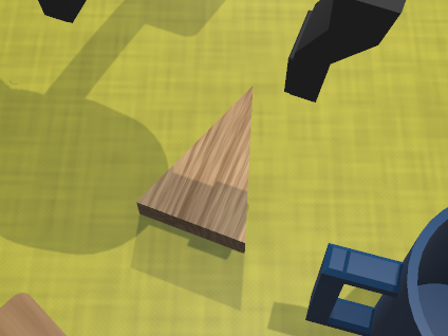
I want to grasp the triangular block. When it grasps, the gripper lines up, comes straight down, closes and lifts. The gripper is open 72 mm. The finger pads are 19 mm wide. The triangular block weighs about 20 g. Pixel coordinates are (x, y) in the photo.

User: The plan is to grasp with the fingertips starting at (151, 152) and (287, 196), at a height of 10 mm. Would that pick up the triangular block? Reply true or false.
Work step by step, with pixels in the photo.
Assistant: Way in: clear.
The fingers overlap it by 5 mm from their tips.
Width at the pads: 41 mm
Once gripped, the pads press on it about 20° from head-on.
Weight: about 20 g
Center of mass: (212, 179), 3 mm horizontally from the middle of where it's gripped
The pads can hold that.
Answer: true
